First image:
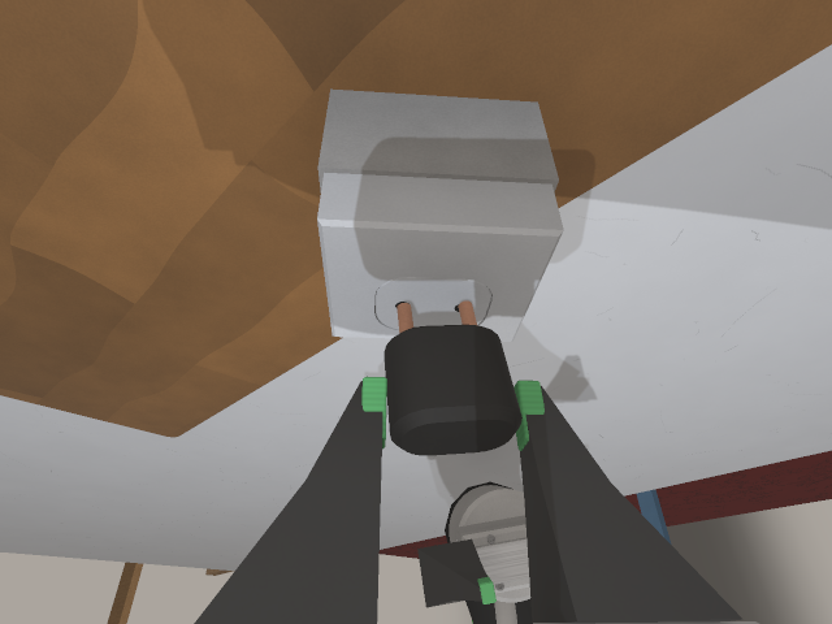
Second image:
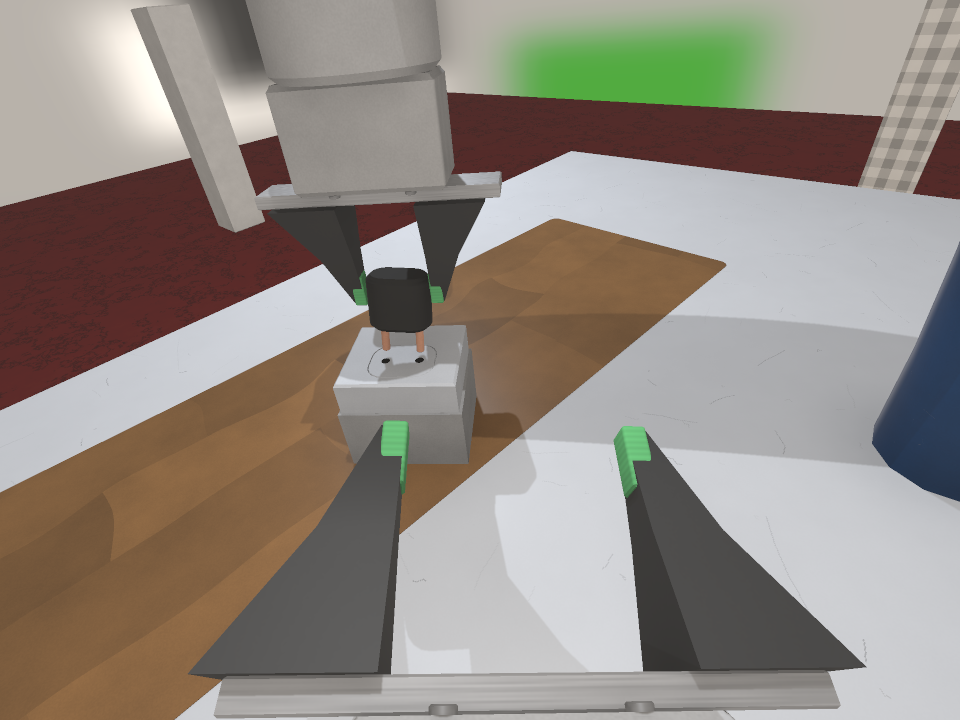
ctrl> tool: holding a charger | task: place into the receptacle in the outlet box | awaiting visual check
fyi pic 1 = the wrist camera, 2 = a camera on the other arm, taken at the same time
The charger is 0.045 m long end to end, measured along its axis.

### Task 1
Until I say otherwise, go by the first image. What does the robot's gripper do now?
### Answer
Tilt the charger's tail end 6° left and 7° farther from the camera, pivoting on its tip. Shift the charger 0.7 mm left and 5.3 mm farther from the camera. Then push it straight in.
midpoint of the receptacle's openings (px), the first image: (432, 307)
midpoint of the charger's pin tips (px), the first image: (434, 305)
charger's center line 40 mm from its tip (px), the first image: (455, 421)
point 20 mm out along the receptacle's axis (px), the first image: (434, 362)
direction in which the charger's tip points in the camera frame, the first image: [-0.10, -0.74, 0.66]
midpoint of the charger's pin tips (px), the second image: (403, 350)
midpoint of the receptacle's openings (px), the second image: (402, 360)
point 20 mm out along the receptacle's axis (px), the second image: (396, 330)
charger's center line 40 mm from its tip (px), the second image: (398, 281)
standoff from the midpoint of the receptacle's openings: 3.2 mm
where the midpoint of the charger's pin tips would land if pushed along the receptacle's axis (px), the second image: (404, 354)
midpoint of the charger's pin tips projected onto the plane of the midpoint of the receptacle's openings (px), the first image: (434, 297)
